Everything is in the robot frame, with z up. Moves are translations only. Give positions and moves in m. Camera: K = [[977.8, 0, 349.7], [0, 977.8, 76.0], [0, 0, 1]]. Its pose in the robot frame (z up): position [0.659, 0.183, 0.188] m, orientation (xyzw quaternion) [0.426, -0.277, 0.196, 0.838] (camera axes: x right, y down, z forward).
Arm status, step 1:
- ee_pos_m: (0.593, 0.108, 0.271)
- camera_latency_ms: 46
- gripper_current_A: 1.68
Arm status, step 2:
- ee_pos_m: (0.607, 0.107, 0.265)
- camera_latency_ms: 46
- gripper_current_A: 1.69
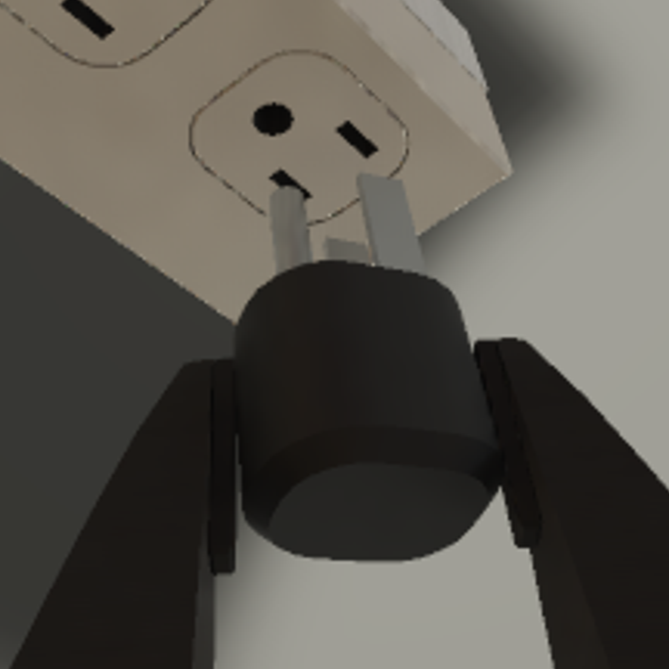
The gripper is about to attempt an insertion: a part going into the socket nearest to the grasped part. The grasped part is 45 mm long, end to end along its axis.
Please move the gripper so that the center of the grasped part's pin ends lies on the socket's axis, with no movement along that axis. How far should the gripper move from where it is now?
(-0.001, 0.000, -0.004)

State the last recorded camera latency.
46 ms

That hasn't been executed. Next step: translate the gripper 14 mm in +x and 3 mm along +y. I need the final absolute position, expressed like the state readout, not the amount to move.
(0.621, 0.110, 0.265)
